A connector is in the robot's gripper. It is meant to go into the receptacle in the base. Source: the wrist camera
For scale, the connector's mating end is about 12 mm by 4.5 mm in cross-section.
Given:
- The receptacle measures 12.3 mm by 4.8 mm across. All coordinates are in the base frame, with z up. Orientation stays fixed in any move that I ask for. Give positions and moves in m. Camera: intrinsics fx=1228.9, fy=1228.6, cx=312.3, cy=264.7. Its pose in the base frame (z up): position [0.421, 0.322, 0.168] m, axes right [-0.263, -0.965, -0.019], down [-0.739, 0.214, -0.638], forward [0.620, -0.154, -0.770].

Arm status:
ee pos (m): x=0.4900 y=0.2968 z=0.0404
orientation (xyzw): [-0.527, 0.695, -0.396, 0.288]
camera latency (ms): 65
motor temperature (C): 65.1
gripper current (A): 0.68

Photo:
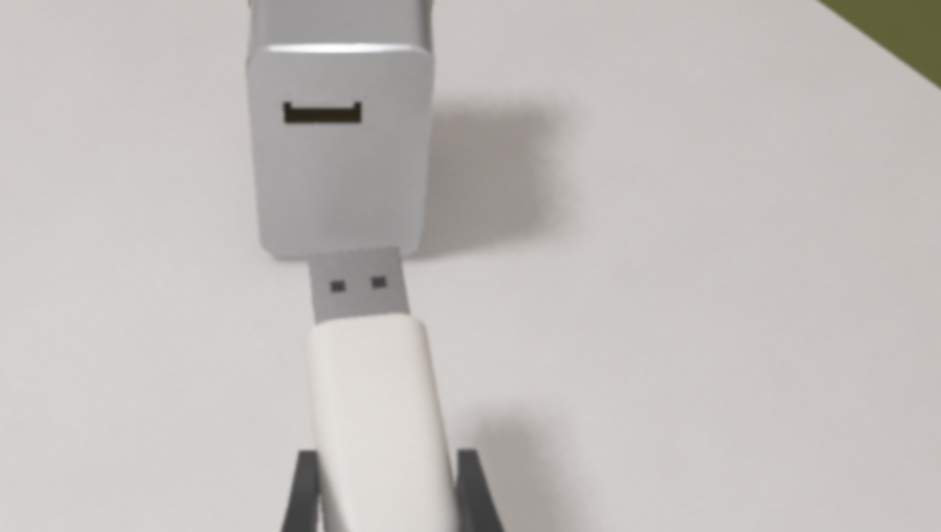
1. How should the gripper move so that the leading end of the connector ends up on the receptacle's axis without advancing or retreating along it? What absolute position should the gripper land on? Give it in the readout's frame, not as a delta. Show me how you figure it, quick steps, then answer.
Now at x=0.4900 y=0.2968 z=0.0404
Move by x=0.0013 y=0.0044 z=-0.0071
x: 0.4900 + 0.0013 = 0.4913
y: 0.2968 + 0.0044 = 0.3012
z: 0.0404 - 0.0071 = 0.0333
=> x=0.4913 y=0.3012 z=0.0333

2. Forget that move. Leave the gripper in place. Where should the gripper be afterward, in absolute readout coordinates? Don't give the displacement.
x=0.4900 y=0.2968 z=0.0404
